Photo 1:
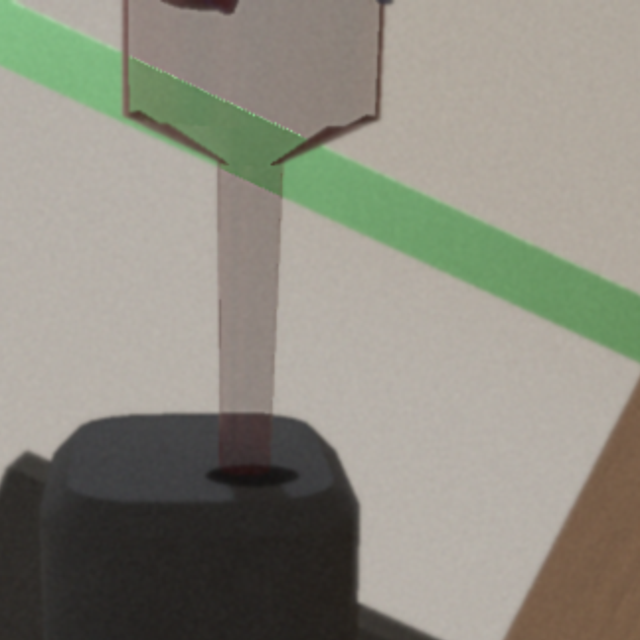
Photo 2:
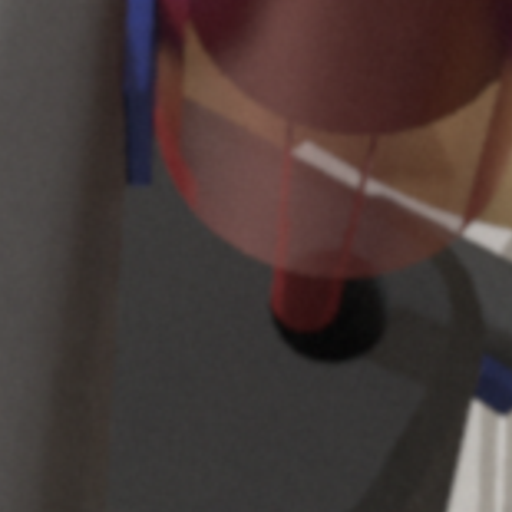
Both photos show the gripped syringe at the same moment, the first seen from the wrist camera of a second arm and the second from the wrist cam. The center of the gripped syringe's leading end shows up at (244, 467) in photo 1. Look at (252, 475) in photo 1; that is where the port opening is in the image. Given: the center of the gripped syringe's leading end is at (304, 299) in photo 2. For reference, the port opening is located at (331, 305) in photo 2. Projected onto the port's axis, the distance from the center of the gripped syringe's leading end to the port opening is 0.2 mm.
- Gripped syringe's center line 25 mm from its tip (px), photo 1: (251, 107)
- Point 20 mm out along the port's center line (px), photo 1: (253, 187)
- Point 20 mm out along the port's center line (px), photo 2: (345, 152)
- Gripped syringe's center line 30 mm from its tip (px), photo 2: (345, 53)
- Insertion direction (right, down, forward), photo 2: [-0.04, 0.55, 0.84]
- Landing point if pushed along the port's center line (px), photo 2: (304, 300)
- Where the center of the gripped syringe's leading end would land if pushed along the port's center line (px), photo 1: (244, 470)
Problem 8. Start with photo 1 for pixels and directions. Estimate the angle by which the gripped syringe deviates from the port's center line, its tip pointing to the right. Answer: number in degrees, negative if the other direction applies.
-1
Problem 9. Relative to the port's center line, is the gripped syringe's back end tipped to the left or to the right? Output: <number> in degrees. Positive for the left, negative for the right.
-1
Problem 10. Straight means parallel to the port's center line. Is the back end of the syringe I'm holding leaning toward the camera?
Yes.
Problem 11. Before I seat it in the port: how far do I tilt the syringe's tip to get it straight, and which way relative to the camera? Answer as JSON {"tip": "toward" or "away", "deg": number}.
{"tip": "toward", "deg": 2}
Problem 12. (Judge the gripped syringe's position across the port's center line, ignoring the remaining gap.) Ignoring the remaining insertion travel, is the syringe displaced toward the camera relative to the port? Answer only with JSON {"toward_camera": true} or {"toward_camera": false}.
{"toward_camera": false}
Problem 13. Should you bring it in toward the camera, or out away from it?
In toward the camera
